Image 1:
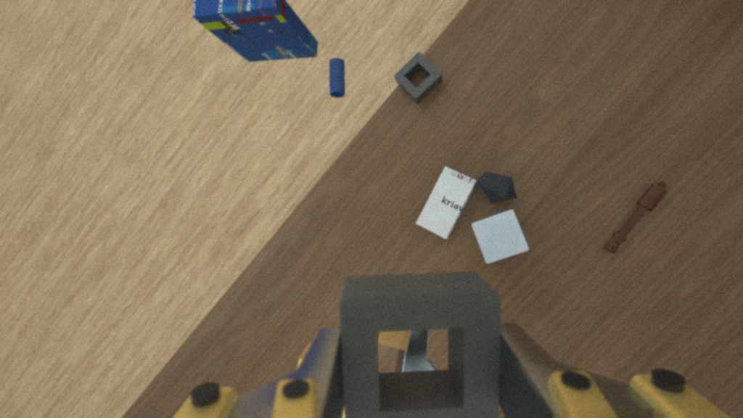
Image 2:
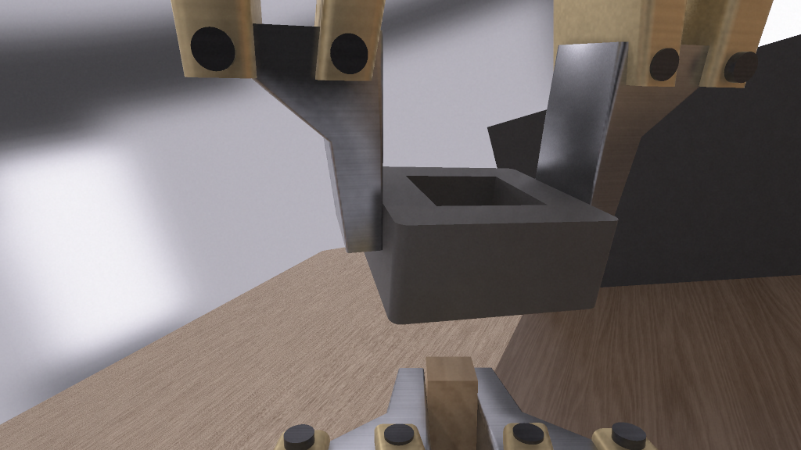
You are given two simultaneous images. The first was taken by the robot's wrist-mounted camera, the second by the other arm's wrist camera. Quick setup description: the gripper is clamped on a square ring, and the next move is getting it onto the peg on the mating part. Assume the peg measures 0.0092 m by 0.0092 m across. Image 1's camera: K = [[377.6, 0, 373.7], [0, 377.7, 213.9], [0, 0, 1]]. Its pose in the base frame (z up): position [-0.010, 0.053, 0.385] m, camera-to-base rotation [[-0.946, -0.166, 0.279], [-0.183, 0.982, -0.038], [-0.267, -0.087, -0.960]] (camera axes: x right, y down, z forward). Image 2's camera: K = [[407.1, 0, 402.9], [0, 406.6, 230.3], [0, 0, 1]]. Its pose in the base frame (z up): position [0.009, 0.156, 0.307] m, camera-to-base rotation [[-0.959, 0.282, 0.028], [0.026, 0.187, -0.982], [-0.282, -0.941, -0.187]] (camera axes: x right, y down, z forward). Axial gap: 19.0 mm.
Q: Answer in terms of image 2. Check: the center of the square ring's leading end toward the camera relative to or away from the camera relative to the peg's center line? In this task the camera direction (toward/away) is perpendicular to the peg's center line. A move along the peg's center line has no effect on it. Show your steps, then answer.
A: Image 2: leading end at [460, 267], peg at [450, 368]
Image 1: leading end at [412, 337], peg at [396, 333]
Let g be the gap along the axis, d the offset away from image 2's camera, and s the offset to the right in image 2
s ≈ 1.7 mm
In image 2 it looks 18.8 mm out along the axis: 0.88 g + 0.48 d - 0.01 s = 18.8
In image 1 it looks 2.0 mm out along the axis: 0.26 g - 0.82 d + 0.52 s = 2.0
Solving: g = 18.9 mm, d = 4.6 mm
=> Away
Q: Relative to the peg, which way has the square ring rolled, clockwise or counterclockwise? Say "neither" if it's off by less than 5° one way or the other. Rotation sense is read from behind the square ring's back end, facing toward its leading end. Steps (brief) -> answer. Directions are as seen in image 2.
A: Across its leading end, its midline runs from [370, 271] to [541, 263]
Matched to the peg, that would run from [369, 260] to [551, 273]
So it's rolled about 15° counterclockwise
=> Counterclockwise
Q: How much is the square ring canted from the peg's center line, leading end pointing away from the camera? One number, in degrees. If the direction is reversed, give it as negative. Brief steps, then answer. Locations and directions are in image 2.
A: Leading end at [460, 267]
10 mm back along its center line: [466, 218]
If it were straight, that would be at [461, 216]
The difference has a component of 1.4 px toward the camera
At about 0.77 px/mm, that's 1.4 / 0.77 = 1.8 mm
Its back end leans asin(1.8 / 10) = 10° that way, so its leading end points away from the camera
=> 10
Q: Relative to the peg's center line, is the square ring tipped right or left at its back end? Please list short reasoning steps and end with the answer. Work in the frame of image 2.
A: Leading end at [460, 267]
10 mm back along its center line: [466, 218]
If it were straight, that would be at [461, 216]
The difference has a component of 5.4 px right
At about 5.36 px/mm, that's 5.4 / 5.36 = 1.0 mm
Its back end leans asin(1.0 / 10) = 6° that way, so its leading end points left
=> Right
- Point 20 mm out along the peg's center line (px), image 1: [400, 353]
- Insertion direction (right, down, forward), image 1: [0.00, 0.05, 1.00]
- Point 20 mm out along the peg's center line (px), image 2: [451, 267]
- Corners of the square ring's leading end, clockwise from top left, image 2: [357, 235], [502, 231], [599, 309], [390, 326]
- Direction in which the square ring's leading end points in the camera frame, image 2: [-0.07, 0.93, 0.36]
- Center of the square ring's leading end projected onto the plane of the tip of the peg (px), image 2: [459, 357]
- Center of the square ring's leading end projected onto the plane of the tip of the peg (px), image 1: [405, 321]
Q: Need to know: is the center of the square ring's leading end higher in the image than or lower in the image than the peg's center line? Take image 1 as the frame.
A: Higher
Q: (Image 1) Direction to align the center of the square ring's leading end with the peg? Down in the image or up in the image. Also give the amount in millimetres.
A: Down, 3.7 mm
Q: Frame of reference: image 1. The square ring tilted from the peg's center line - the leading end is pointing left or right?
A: Left
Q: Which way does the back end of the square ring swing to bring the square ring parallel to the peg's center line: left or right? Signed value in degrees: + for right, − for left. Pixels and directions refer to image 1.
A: -2
